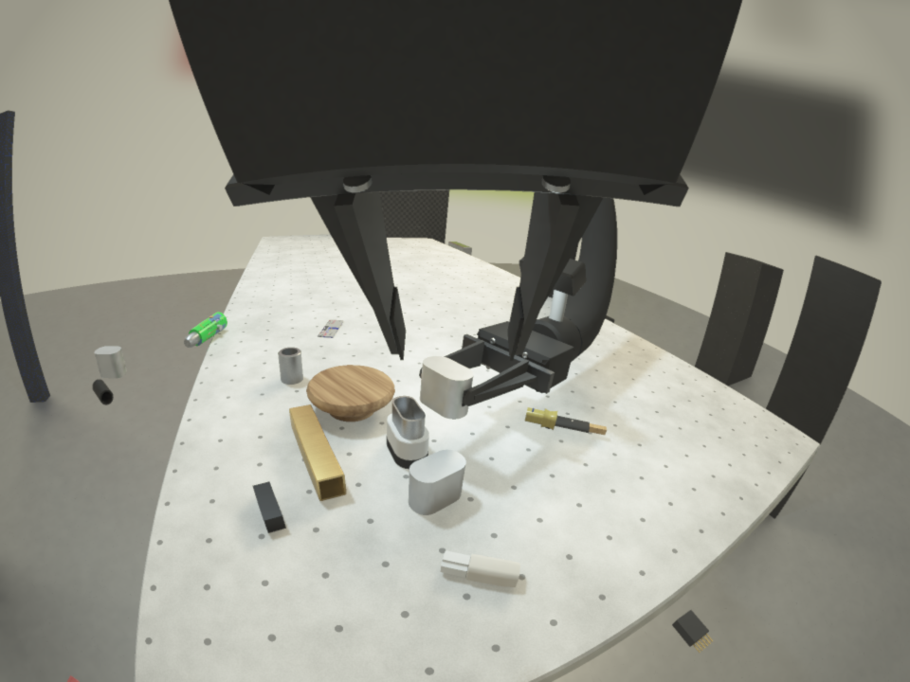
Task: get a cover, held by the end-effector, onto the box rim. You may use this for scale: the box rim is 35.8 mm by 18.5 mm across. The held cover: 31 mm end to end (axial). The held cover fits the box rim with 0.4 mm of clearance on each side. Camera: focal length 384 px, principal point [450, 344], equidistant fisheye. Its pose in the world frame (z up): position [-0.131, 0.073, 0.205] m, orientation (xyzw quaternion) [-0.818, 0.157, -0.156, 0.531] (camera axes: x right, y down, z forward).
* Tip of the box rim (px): [408, 407]
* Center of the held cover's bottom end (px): [443, 405]
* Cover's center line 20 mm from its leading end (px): [446, 381]
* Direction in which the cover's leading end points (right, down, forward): [-0.11, 0.92, 0.38]
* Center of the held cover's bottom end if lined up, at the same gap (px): [408, 401]
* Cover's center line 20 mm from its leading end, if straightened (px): [445, 381]
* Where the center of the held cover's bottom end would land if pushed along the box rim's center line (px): [442, 412]
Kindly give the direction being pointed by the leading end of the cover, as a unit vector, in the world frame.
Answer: [-0.02, 0.00, -1.00]
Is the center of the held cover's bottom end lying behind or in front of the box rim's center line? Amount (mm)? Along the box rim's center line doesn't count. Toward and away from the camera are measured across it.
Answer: In front, 2.4 mm
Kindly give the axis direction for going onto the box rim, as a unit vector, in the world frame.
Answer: [0.00, 0.00, -1.00]
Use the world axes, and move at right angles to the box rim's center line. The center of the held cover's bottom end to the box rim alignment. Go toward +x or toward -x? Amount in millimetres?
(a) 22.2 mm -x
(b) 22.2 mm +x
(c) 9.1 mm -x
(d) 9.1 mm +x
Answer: a
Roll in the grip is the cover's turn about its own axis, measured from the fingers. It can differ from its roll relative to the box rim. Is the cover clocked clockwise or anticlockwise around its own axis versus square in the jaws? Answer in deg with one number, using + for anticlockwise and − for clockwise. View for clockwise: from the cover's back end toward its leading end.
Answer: 0
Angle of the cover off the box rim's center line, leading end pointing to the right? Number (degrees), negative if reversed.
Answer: -1
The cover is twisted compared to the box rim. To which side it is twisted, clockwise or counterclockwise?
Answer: Counterclockwise
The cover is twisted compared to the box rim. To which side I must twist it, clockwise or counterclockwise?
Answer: Clockwise
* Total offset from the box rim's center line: 25.4 mm
